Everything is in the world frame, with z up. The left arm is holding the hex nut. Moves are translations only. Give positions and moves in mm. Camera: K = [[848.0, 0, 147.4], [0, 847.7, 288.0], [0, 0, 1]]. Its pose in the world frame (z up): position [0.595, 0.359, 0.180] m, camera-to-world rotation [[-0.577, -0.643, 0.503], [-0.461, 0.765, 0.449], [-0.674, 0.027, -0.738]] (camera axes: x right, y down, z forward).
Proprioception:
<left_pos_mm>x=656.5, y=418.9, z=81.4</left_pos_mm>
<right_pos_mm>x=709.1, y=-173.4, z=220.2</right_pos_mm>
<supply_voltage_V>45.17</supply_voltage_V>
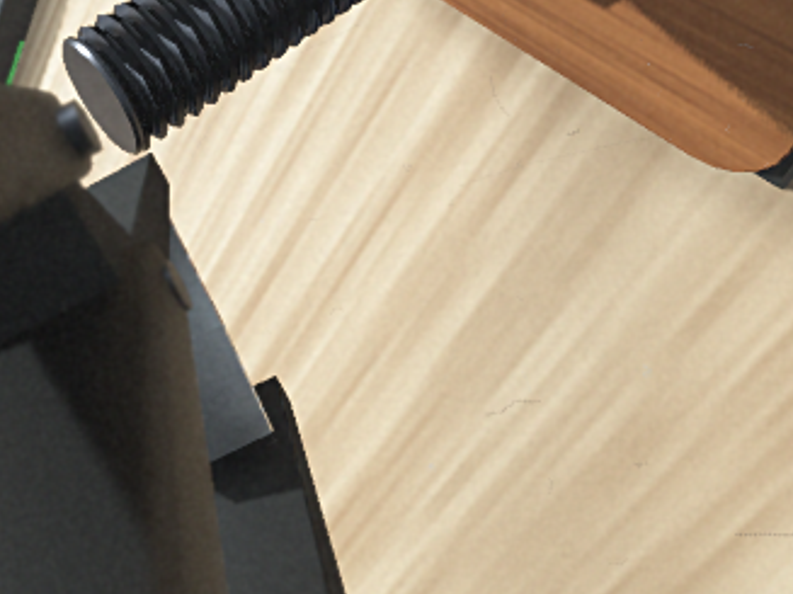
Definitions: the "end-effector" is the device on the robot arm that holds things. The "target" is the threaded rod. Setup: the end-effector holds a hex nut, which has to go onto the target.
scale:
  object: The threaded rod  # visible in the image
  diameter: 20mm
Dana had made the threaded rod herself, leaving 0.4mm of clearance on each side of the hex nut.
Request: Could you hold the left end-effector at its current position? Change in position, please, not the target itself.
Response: x=0.0, y=0.0, z=0.0
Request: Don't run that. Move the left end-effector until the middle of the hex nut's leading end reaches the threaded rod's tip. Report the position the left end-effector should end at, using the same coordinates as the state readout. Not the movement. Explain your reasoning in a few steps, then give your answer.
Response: Now at x=656.5, y=418.9, z=81.4
Move by x=30.7, y=-15.8, z=9.8
x: 656.5 + 30.7 = 687.2
y: 418.9 - 15.8 = 403.1
z: 81.4 + 9.8 = 91.2
Answer: x=687.2, y=403.1, z=91.2
